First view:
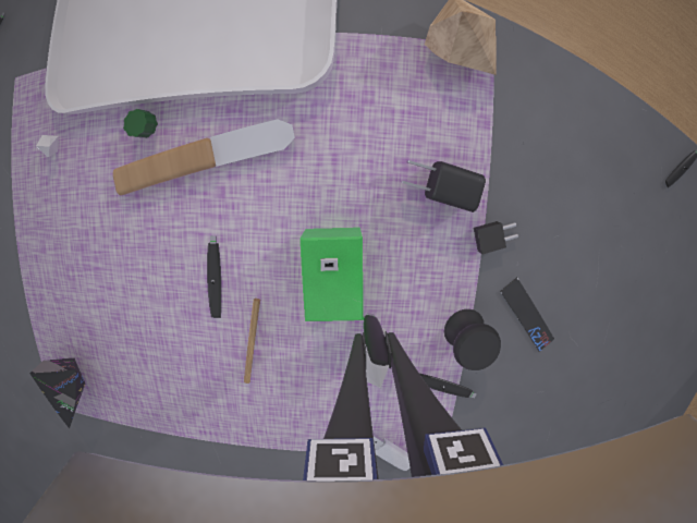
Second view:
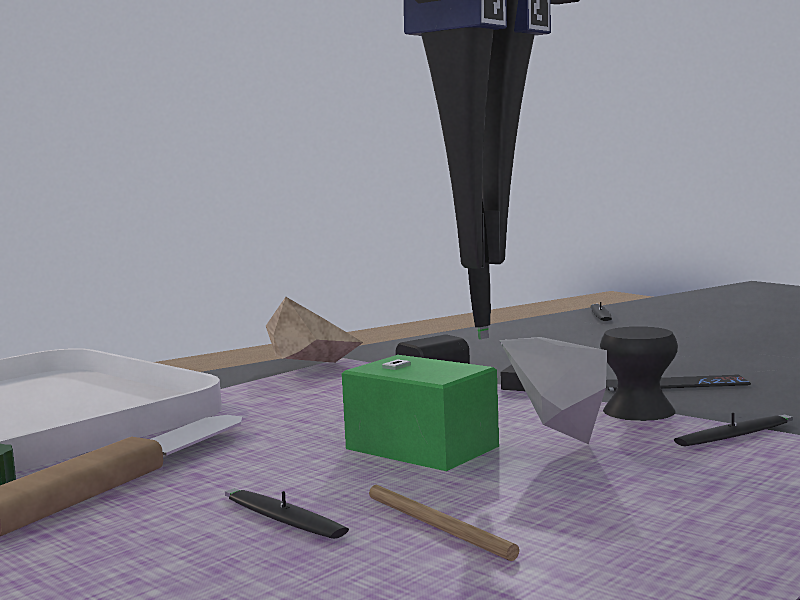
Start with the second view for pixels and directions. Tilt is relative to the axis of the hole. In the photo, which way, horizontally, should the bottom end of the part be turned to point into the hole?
Left
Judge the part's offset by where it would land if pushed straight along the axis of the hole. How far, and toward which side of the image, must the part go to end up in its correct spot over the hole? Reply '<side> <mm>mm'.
left 35mm
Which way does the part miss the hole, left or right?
right
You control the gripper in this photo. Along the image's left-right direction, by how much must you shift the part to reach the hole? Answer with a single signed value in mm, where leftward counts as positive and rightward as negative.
+35 mm
